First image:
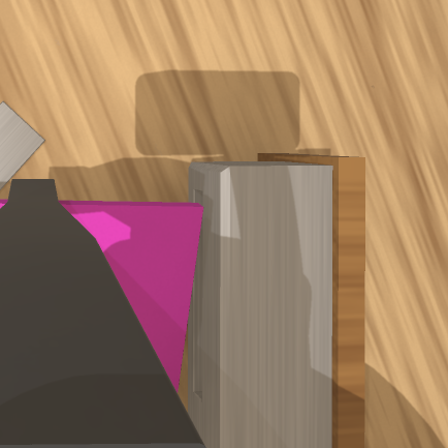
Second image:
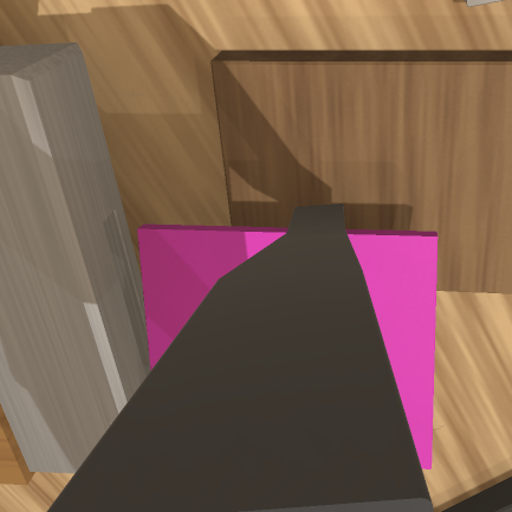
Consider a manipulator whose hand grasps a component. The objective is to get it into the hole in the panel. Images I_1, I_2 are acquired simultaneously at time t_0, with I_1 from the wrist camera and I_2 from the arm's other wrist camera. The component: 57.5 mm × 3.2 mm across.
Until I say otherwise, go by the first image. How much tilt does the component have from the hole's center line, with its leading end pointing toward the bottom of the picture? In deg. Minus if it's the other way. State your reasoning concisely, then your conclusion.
Leading end at [187, 304]
10 mm back along its center line: [152, 304]
If it were straight, that would be at [152, 305]
The difference has a component of 1.2 px toward the top of the picture
At about 3.9 px/mm, that's 1.2 / 3.9 = 0.3 mm
Its rear end leans asin(0.3 / 10) = 2° that way, so its leading end points toward the bottom of the picture
Answer: 2

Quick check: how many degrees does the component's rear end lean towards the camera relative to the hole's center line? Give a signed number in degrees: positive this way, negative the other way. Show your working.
If it were straight, the component would be seen about 67° from end-on
It's seen about 66° from end-on
Its rear end leans 67 - 66 = 1° nearer to the camera, so its leading end points further from the camera
Answer: 1

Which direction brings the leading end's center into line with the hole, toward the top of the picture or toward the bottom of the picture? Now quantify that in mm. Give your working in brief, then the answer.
Leading end at [187, 304], hole at [197, 293]
Gap along the axis ≈ 6.6 mm
Pushed straight in, it lands at [210, 302]
Its miss has a component of 9.8 px toward the bottom of the picture
Scale that way ≈ 3.73 px/mm
Offset = 9.8 / 3.73 = 2.6 mm
Answer: Up, 2.6 mm

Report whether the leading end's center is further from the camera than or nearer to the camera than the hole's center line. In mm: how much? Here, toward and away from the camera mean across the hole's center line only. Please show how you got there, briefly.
The first image: leading end at [187, 304], hole at [197, 293]
The second image: leading end at [150, 341], hole at [137, 319]
Let g be the gap along the axis, d the offset away from the first image's camera, and s the offset downward in the first image
s ≈ 2.6 mm
In the first image it looks 3.0 mm out along the axis: 0.91 g + 0.42 d = 3.0
In the second image it looks 4.9 mm across the axis (down is positive): -0.86 d - 0.5 s = 4.9
Solving: g = 6.6 mm, d = -7.2 mm
Answer: Nearer, 7.2 mm

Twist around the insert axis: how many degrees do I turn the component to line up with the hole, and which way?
12°, counterclockwise

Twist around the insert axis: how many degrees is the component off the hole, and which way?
12°, clockwise

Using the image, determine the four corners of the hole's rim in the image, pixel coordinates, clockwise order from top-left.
[193, 190], [202, 192], [201, 400], [193, 391]

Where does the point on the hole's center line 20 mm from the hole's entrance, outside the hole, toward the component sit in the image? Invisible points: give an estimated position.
[131, 296]

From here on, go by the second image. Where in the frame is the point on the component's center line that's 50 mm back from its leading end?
[361, 351]

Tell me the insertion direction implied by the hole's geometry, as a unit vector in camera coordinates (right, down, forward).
[-0.99, 0.02, 0.12]

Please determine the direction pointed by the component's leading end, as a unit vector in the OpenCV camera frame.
[-0.99, -0.01, 0.11]

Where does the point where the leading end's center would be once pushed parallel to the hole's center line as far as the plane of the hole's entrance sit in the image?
[124, 340]
